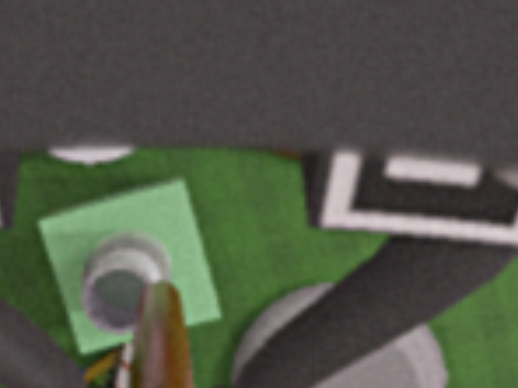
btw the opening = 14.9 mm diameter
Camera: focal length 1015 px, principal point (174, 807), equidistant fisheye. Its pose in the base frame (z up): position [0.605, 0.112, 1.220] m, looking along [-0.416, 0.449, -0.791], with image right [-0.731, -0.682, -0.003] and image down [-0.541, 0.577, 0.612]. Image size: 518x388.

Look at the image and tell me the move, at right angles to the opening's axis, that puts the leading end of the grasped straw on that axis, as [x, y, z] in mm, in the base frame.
[6.9, 6.9, 0.0]
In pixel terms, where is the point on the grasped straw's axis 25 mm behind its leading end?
(160, 321)
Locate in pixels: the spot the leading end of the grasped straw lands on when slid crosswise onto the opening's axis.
(118, 303)
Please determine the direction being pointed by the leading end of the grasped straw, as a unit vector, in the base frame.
[0.02, 0.00, -1.00]
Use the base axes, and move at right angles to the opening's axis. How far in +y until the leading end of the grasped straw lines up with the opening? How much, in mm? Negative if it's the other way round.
7
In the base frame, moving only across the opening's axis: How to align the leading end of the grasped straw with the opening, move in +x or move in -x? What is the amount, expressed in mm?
7 mm +x
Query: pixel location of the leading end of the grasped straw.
(160, 301)
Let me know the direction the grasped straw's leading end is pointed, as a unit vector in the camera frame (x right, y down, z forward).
[-0.01, -0.62, 0.78]
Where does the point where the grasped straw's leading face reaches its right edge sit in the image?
(182, 301)
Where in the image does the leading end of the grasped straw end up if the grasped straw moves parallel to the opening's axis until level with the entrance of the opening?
(160, 297)
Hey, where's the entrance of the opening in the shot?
(119, 299)
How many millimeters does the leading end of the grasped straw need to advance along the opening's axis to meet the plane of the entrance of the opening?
Can't tell exactly when looking along the axis: roughly 2 to 28 mm. A look from the side would settle it.
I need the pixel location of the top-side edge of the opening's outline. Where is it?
(119, 269)
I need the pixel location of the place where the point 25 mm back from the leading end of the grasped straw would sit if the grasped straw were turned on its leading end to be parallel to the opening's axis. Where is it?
(158, 319)
